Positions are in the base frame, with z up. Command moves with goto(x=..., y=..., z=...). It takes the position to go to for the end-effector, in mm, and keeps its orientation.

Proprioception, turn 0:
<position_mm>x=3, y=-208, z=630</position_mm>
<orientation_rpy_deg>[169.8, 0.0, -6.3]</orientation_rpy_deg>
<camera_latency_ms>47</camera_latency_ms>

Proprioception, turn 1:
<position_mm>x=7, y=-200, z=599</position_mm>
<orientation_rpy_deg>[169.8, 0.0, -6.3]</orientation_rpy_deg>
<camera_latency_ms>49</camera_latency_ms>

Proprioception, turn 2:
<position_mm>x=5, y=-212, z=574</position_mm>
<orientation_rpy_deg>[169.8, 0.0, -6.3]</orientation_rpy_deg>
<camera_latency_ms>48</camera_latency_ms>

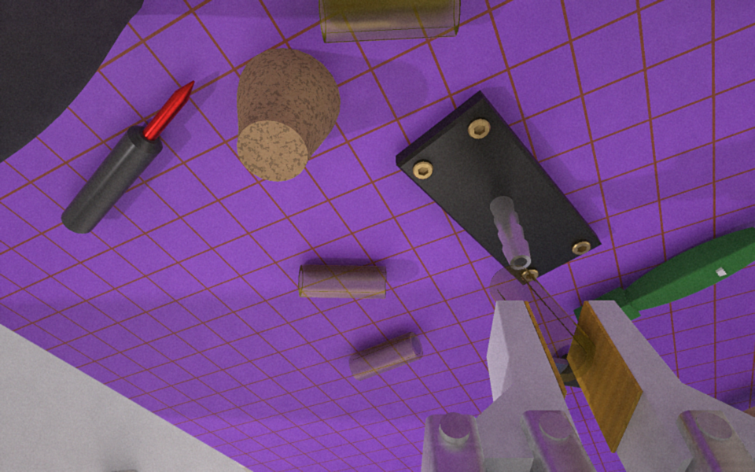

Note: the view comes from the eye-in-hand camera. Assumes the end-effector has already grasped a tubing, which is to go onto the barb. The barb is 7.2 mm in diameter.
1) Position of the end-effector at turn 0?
x=3, y=-208, z=630
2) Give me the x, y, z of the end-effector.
x=5, y=-212, z=574
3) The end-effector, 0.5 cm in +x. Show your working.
Now at x=5, y=-212, z=574
Move by x=5, y=0, z=0
x: 5 + 5 = 10
y: -212 + 0 = -212
z: 574 + 0 = 574
Answer: goto(x=10, y=-212, z=574)
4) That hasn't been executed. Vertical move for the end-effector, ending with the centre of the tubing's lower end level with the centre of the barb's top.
goto(x=5, y=-212, z=569)
